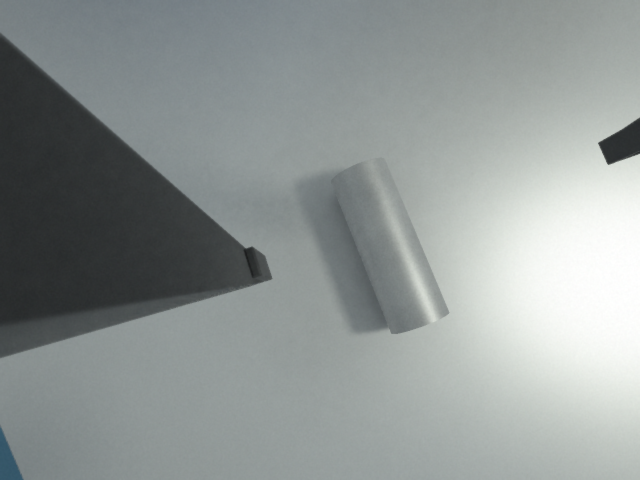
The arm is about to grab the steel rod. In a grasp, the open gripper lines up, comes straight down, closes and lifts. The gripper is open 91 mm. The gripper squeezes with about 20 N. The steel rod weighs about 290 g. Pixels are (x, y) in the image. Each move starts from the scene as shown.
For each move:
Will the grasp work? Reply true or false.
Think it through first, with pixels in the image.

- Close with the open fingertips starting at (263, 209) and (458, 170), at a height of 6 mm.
Way in: clear.
The fingers overlap it by 20 mm from their tips.
Width at the pads: 26 mm
Once gripped, the pads press on it about 10° from head-on.
Weight: about 290 g
Center of mass: (388, 245), 29 mm horizontally from the middle of where it's gripped
The pads can hold that.
Answer: true

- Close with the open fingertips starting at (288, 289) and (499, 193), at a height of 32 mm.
Way in: clear.
Between the pads: nothing. They close 6 mm short of it.
Answer: false

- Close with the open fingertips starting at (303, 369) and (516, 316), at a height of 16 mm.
Way in: clear.
Between the pads: nothing. They close 2 mm to the side of it.
Answer: false

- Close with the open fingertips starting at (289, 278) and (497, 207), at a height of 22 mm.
Way in: clear.
The fingers overlap it by 4 mm from their tips.
They meet a corner or a slope.
That's too steep for friction to hold.
Answer: false

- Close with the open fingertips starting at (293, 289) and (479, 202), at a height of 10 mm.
Way in: clear.
The fingers overlap it by 16 mm from their tips.
Width at the pads: 25 mm
Once gripped, the pads press on it head-on.
Weight: about 290 g
Center of mass: (388, 245), 0 mm horizontally from the middle of where it's gripped
The pads can hold that.
Answer: true

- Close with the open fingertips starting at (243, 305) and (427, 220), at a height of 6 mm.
Way in: clear.
The fingers overlap it by 20 mm from their tips.
Width at the pads: 25 mm
Once gripped, the pads press on it head-on.
Weight: about 290 g
Center of mass: (388, 245), 3 mm horizontally from the middle of where it's gripped
The pads can hold that.
Answer: true
